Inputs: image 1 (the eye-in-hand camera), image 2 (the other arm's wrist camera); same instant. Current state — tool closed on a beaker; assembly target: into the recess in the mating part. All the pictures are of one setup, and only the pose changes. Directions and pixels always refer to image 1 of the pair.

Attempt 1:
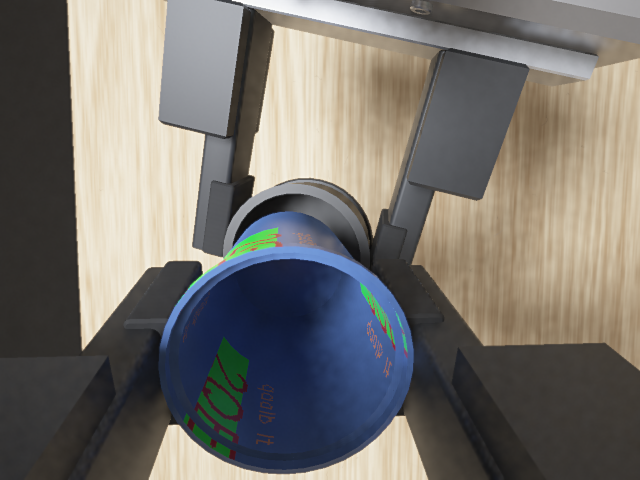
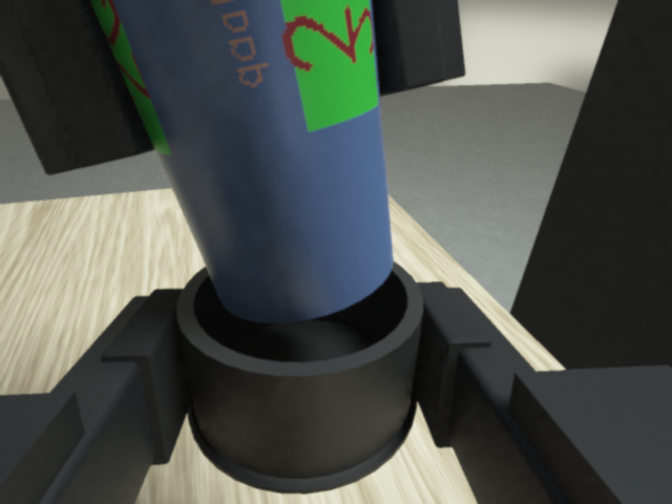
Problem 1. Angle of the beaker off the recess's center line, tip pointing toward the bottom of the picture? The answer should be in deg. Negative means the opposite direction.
-4
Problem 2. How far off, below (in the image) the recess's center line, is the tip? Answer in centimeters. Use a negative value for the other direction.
0.17
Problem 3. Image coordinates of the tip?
[289, 267]
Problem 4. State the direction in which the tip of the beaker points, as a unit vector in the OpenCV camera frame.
[-0.08, -0.24, 0.97]

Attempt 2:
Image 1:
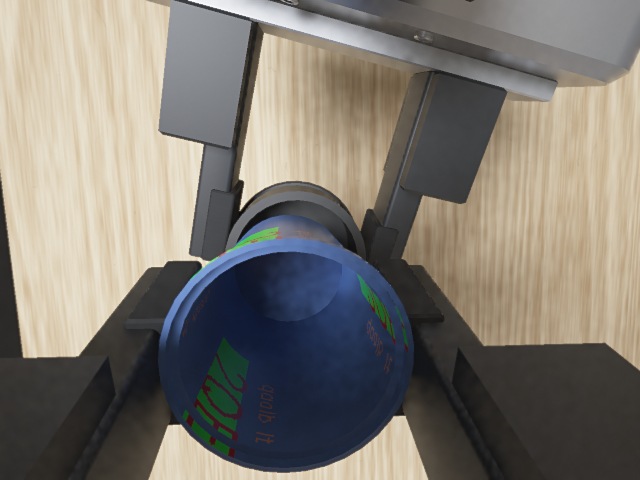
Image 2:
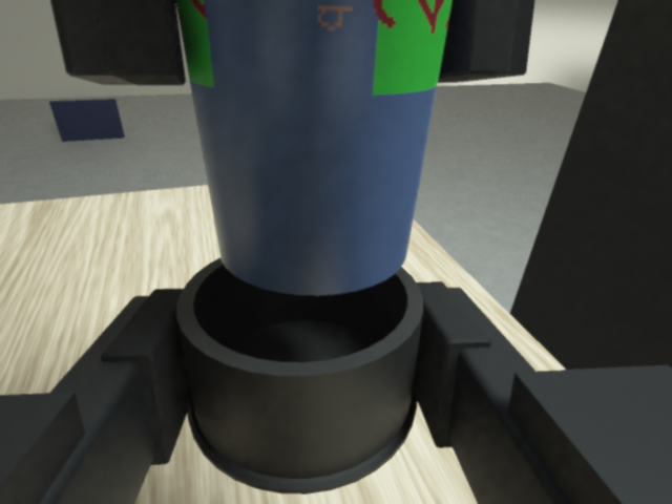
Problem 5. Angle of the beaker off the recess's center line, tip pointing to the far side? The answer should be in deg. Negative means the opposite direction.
1
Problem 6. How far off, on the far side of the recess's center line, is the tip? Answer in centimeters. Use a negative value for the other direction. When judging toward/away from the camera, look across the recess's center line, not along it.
-0.02
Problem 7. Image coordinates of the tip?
[289, 270]
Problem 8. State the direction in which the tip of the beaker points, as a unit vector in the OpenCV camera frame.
[-0.08, -0.20, 0.98]

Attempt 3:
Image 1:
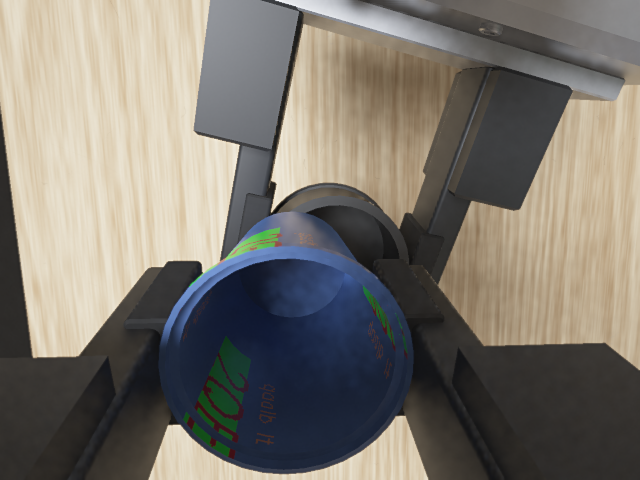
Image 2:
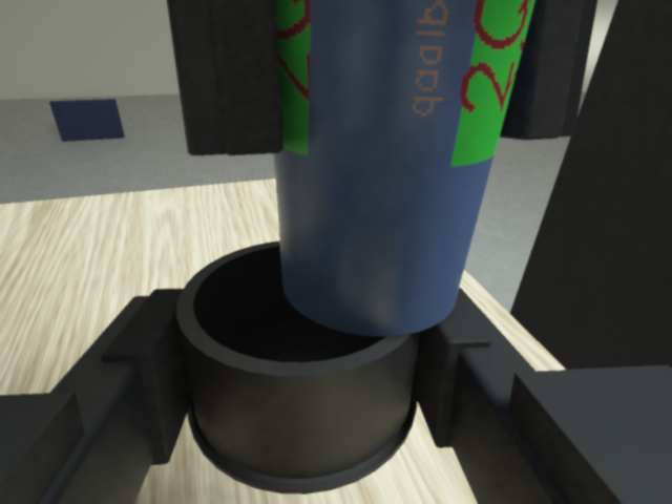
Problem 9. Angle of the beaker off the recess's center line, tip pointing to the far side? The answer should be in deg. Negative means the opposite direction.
0
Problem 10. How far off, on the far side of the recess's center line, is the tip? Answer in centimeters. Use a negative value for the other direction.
-0.40
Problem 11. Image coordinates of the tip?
[292, 267]
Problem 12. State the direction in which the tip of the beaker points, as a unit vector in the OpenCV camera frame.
[-0.06, -0.23, 0.97]

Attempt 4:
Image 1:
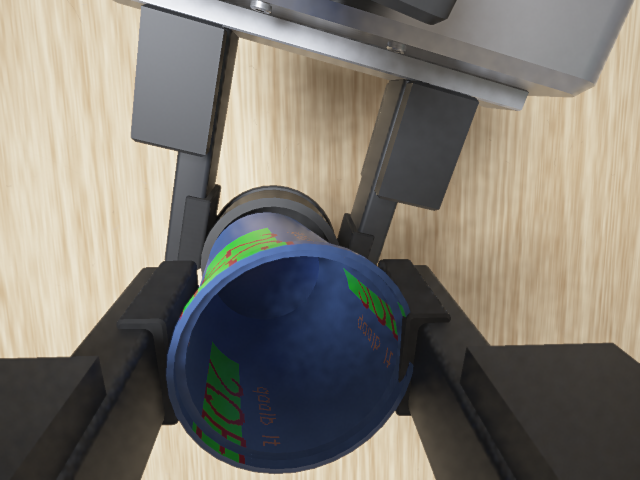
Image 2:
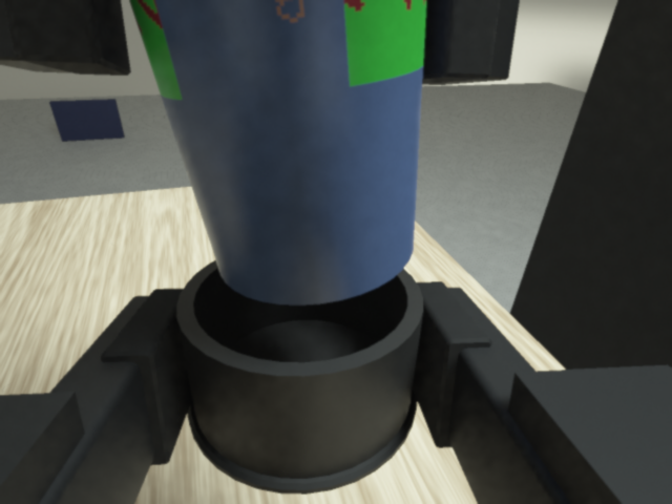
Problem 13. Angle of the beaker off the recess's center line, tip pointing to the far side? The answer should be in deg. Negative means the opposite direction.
1
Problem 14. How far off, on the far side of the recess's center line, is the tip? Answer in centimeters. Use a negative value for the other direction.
-0.30
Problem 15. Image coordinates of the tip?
[266, 268]
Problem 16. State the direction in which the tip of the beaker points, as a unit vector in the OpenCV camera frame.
[-0.23, -0.22, 0.95]

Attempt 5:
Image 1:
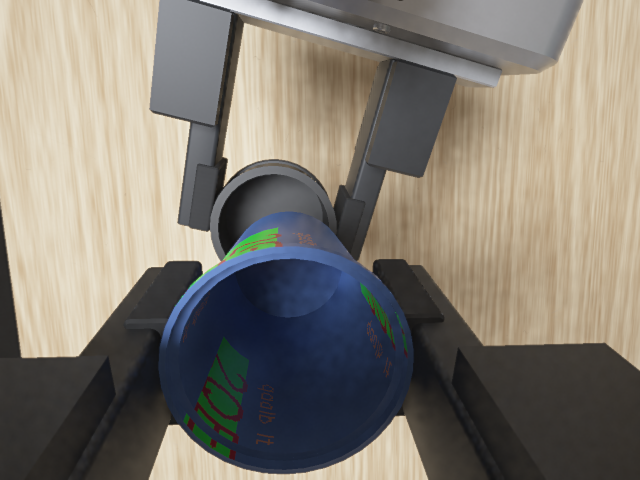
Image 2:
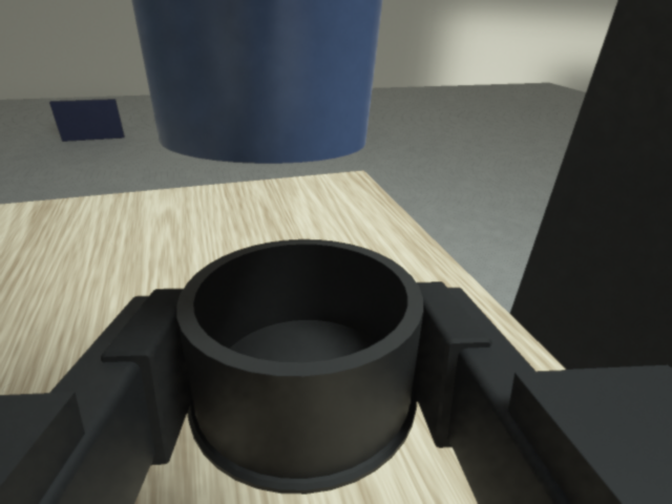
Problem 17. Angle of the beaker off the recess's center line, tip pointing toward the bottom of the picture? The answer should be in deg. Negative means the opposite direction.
0
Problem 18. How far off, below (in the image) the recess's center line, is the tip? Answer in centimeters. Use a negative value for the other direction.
0.54
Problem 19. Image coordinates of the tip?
[289, 267]
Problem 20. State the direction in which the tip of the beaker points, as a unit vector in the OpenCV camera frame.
[-0.08, -0.24, 0.97]

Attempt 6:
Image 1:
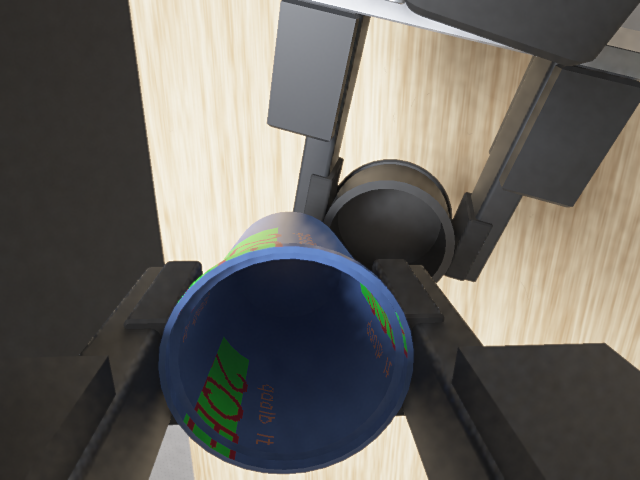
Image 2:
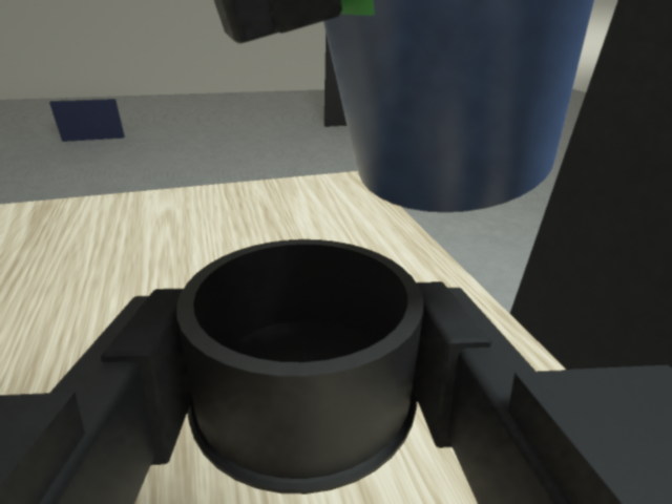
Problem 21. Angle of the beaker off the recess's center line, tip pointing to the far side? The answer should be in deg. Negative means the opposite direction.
15
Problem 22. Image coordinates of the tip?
[289, 267]
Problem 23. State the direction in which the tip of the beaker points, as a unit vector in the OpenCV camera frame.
[-0.08, -0.24, 0.97]
